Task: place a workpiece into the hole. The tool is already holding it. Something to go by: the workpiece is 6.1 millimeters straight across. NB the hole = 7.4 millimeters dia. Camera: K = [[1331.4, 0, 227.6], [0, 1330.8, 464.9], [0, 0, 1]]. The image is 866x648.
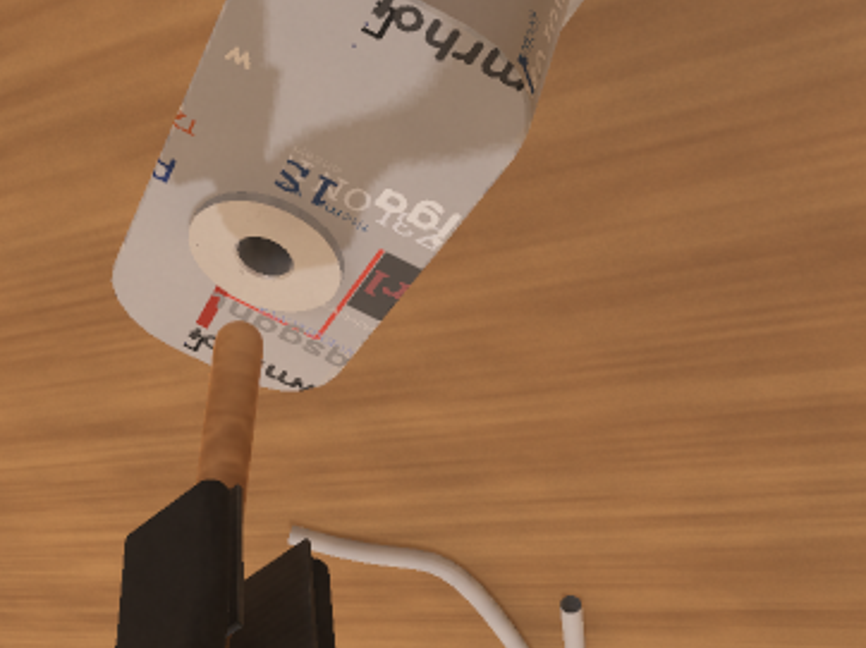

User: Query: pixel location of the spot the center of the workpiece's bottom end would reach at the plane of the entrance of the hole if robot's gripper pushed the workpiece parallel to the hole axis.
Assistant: (270, 255)
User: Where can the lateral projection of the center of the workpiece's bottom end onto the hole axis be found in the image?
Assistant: (234, 326)
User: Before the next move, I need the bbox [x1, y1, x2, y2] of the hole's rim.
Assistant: [236, 238, 291, 278]
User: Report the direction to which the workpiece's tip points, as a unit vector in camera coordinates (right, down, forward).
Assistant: [0.11, -0.94, 0.33]
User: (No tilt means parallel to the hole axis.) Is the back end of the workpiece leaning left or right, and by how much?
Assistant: Right, 14°
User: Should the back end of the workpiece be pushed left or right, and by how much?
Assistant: Left, 14°
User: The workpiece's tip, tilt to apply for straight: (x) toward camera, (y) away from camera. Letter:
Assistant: y
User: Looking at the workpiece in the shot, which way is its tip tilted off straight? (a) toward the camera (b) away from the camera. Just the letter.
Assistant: a
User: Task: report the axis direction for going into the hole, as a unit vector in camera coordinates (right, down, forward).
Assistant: [0.33, -0.81, 0.48]
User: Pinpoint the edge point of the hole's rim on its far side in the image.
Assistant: (256, 274)
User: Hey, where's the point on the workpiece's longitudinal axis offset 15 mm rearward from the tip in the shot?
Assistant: (227, 437)
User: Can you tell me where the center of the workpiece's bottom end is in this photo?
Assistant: (241, 323)
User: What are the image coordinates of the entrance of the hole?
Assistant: (263, 258)
